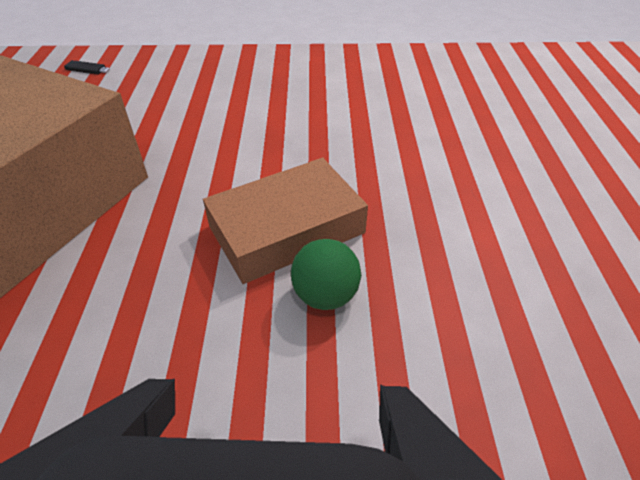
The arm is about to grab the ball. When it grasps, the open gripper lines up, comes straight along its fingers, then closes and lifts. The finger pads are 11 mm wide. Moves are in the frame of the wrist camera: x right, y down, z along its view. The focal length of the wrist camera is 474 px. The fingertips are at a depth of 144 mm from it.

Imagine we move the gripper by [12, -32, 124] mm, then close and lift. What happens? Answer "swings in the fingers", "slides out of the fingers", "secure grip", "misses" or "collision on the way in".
secure grip

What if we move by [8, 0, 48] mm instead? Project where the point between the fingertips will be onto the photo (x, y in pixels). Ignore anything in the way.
[308, 359]

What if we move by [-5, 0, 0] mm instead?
[261, 399]

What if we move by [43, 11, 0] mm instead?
[419, 434]

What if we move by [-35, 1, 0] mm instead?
[161, 403]

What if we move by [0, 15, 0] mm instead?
[276, 449]

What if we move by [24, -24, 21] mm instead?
[350, 309]

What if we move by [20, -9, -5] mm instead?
[342, 374]

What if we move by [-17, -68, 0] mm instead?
[219, 174]
